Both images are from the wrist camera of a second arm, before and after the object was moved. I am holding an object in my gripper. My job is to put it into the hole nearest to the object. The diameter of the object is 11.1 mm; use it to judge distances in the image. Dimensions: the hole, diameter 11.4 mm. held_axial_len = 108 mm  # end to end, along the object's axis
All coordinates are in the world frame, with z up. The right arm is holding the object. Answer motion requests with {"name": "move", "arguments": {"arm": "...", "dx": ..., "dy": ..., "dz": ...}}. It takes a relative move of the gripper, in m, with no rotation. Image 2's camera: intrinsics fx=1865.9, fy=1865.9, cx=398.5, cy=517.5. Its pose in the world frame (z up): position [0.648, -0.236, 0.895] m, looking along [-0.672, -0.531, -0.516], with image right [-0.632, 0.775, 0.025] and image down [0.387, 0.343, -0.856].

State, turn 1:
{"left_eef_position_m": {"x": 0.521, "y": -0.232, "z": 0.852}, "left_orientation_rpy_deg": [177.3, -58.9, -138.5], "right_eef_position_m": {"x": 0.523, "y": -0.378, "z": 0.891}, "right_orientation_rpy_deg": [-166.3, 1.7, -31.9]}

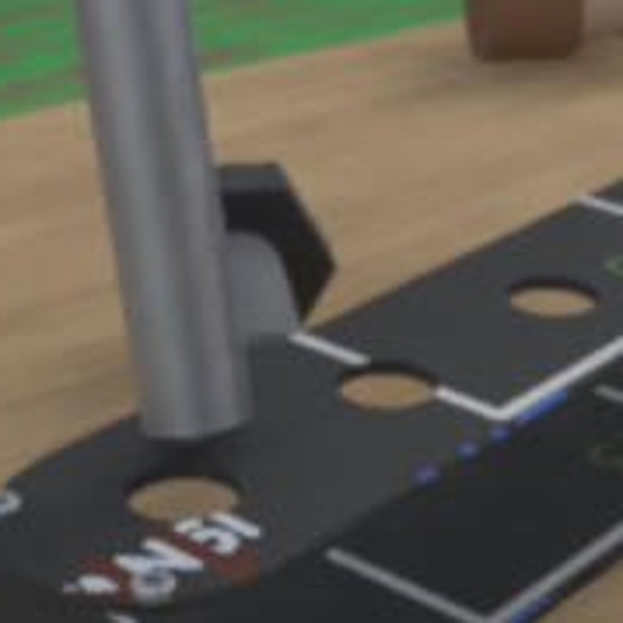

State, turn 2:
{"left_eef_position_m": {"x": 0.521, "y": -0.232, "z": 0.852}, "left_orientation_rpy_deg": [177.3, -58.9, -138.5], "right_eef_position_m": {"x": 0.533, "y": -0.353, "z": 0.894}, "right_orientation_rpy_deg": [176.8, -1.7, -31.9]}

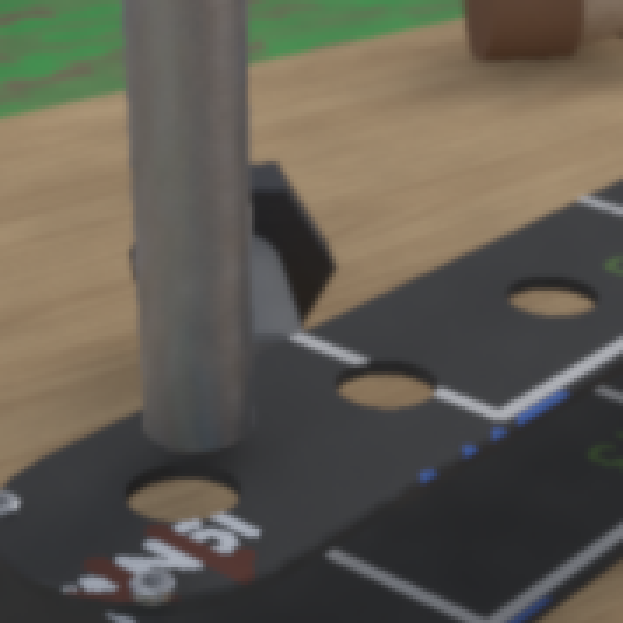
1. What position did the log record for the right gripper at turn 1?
{"x": 0.523, "y": -0.378, "z": 0.891}
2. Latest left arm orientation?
[177.3, -58.9, -138.5]
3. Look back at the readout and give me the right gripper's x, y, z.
{"x": 0.533, "y": -0.353, "z": 0.894}
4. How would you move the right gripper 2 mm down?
{"name": "move", "arguments": {"arm": "right", "dx": 0.000, "dy": 0.000, "dz": -0.002}}
